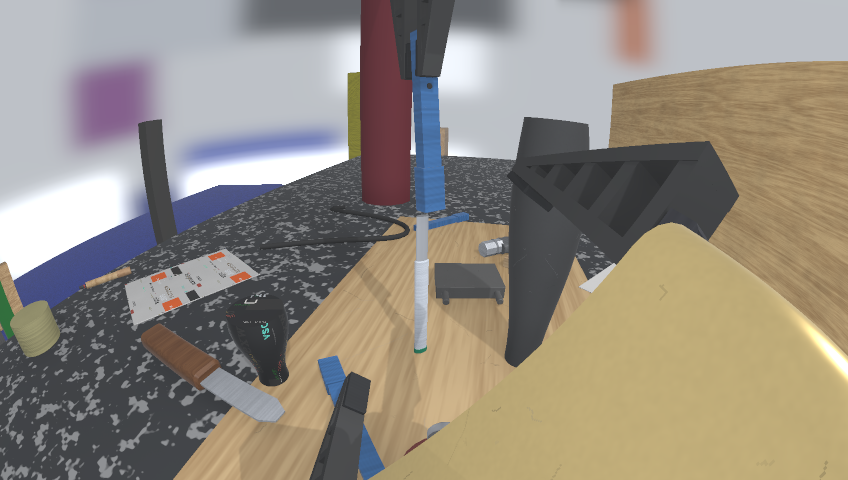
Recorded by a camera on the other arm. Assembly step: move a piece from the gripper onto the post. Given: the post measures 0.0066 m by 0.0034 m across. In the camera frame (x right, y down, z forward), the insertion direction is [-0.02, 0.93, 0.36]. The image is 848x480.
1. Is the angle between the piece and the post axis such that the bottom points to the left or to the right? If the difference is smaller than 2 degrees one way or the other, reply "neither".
right
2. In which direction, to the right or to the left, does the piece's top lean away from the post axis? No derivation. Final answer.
left
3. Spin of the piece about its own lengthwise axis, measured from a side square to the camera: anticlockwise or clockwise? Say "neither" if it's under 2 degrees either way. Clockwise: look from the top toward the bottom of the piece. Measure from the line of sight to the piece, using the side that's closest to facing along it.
anticlockwise
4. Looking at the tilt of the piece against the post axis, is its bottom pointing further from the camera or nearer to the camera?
nearer
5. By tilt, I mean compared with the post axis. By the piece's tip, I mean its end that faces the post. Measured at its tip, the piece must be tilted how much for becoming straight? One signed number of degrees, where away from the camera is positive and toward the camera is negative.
+3°
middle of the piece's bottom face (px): [430, 209]
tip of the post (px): [422, 215]
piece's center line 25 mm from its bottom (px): [428, 157]
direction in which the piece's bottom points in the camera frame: [0.05, 0.95, 0.32]
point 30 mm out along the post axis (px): [423, 154]
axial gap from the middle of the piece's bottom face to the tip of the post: 3.6 mm
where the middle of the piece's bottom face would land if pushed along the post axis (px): [430, 217]
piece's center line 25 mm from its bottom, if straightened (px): [432, 157]
